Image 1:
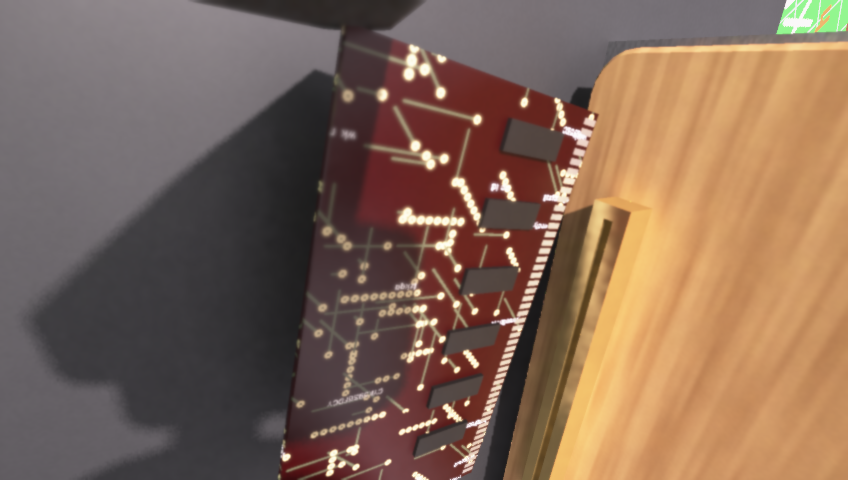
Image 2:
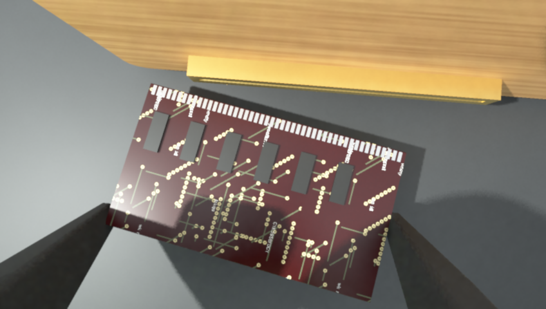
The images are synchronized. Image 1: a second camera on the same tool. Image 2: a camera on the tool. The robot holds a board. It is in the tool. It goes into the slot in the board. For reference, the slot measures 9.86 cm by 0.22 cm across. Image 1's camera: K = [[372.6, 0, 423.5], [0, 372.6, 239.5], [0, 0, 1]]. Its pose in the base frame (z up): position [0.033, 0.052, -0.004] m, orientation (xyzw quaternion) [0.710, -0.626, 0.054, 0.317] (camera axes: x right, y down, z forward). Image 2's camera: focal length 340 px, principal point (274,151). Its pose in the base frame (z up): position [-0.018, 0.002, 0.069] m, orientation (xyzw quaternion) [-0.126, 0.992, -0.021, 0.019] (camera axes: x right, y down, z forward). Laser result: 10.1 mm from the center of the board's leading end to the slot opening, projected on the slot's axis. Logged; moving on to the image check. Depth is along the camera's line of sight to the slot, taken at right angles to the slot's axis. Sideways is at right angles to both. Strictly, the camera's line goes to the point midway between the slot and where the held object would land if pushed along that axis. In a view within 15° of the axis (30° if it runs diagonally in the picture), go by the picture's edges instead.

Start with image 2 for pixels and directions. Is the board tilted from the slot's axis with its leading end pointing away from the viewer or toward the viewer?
Away
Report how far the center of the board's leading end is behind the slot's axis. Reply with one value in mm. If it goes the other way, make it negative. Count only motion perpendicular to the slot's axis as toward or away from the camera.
+7.0
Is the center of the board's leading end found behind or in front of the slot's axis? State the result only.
Behind
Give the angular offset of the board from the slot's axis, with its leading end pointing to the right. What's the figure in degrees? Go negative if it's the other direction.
+10.5
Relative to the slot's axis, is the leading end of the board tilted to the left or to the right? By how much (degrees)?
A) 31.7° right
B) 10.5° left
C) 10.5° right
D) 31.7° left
C
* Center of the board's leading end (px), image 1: (522,321)
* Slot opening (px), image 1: (558,396)
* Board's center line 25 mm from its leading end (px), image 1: (441,335)
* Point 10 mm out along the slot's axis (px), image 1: (529,409)
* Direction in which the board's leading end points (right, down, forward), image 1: [0.82, 0.01, 0.57]
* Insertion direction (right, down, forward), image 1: [0.88, -0.14, 0.46]
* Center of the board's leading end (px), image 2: (276,117)
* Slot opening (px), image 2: (339,90)
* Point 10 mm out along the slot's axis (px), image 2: (336,119)
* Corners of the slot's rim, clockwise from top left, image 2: (203,79), (479,100), (475,102), (205,80)
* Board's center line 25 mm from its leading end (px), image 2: (257,182)
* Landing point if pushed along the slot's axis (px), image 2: (278,90)
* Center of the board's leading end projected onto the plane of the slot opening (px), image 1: (552,311)
